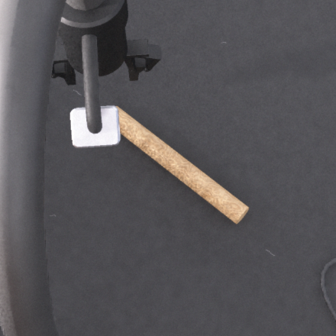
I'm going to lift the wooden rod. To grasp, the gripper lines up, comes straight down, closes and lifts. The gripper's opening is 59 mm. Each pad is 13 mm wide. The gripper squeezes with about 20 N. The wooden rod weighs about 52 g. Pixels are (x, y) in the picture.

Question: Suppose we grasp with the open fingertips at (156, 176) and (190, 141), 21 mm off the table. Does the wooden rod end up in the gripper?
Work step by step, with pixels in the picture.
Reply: Way in: clear.
The fingers overlap it by 3 mm from their tips.
They meet a corner or a slope.
That's too steep for friction to hold.
Answer: No.
